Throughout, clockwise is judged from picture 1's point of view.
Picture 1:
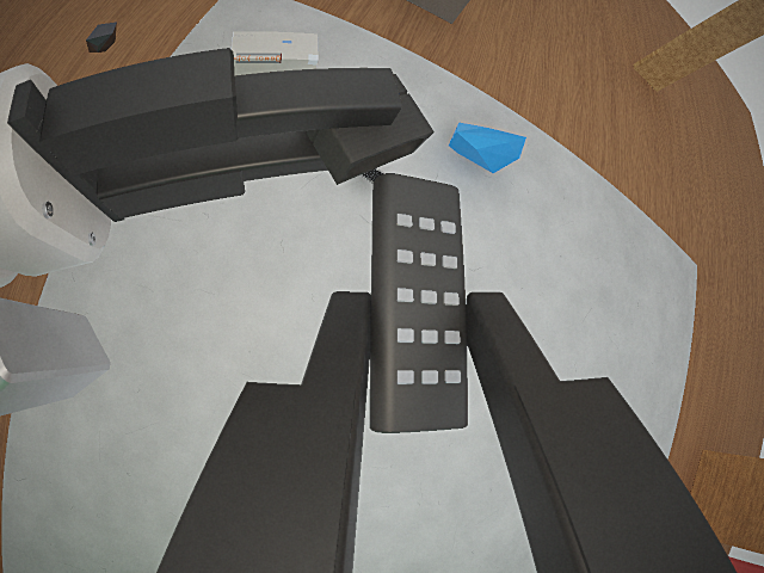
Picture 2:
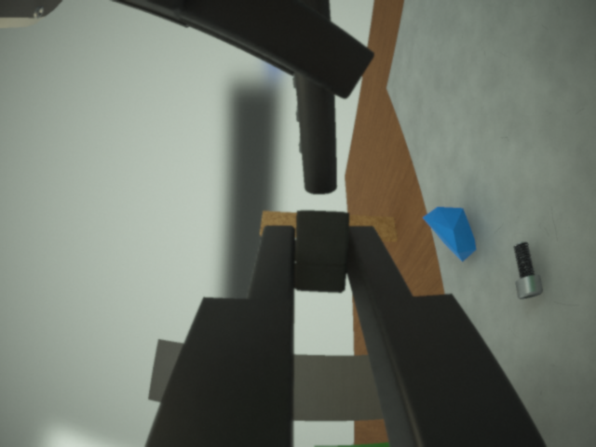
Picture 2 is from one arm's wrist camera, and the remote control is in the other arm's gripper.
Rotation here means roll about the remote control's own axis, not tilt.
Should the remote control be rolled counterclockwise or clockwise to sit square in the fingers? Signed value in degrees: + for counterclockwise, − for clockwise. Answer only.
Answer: 20
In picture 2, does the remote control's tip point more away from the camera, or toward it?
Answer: Away
